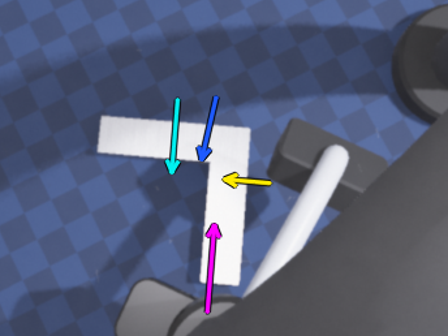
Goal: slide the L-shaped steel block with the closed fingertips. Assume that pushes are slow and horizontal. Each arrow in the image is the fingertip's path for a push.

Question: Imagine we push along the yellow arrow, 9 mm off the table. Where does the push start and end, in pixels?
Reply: From (269, 183) to (225, 179)

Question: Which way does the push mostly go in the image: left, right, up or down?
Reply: left

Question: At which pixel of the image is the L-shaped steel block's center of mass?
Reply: (196, 177)

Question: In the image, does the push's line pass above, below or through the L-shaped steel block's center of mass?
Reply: Through it

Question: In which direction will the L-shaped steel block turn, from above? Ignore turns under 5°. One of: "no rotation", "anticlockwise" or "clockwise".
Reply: no rotation
